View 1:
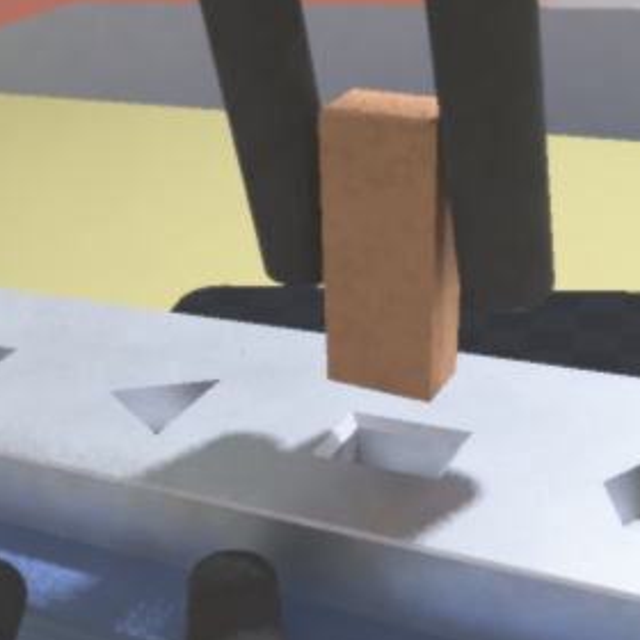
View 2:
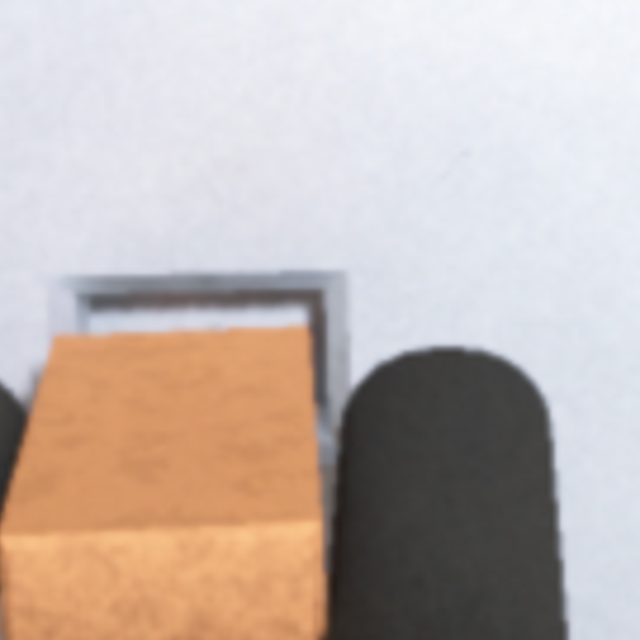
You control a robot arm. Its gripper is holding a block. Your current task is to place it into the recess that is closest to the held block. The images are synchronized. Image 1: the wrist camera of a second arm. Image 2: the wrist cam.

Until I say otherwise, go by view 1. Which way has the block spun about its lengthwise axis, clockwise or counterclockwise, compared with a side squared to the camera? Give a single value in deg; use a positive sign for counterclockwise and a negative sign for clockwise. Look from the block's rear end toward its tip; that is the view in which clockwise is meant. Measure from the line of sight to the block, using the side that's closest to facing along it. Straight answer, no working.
-24.4

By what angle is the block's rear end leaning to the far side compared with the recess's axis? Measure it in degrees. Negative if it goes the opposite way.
-1.9

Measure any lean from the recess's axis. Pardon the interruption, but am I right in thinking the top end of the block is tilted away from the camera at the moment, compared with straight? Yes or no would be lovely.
No

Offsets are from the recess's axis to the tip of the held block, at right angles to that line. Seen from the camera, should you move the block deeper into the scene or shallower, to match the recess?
Shallower

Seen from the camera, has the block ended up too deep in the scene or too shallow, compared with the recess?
Too deep

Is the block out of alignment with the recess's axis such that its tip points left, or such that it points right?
left

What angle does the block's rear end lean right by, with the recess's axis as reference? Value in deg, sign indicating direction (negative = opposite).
3.5
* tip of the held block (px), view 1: (391, 378)
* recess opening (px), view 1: (393, 443)
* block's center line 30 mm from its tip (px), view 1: (392, 157)
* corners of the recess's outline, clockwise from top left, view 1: (356, 417), (460, 436), (432, 471), (326, 451)
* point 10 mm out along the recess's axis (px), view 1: (388, 378)
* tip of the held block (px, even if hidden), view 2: (184, 399)
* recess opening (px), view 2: (200, 371)
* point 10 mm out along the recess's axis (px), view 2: (184, 417)
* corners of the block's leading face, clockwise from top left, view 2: (63, 341), (300, 331), (303, 455), (69, 466)
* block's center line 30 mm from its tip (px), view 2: (167, 575)
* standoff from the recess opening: 9.4 mm
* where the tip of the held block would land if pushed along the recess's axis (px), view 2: (199, 356)
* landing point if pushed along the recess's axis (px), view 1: (395, 440)

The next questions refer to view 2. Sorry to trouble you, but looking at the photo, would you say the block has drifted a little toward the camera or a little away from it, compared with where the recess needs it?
toward

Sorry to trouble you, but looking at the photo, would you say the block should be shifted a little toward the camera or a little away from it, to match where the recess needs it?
away

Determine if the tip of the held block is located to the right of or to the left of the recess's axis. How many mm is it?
left, 0.4 mm

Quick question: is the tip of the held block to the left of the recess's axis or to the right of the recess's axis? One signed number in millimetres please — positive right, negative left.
-0.4
